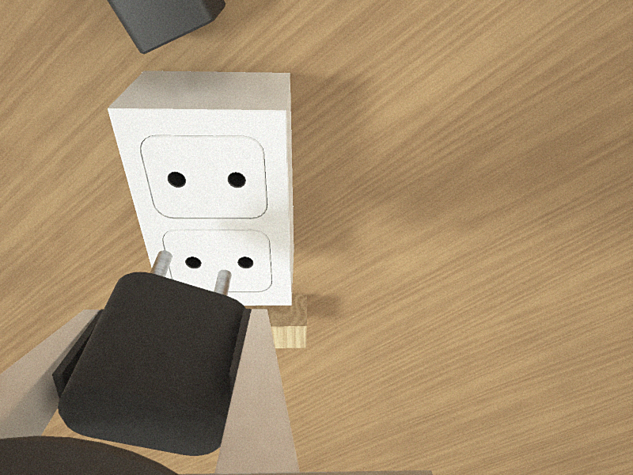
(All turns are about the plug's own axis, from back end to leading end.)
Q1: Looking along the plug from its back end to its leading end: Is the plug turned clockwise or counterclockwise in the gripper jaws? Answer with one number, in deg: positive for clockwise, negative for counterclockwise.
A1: 24.3

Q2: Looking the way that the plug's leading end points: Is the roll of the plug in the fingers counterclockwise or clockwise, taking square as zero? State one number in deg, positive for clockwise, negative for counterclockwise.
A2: 24.3
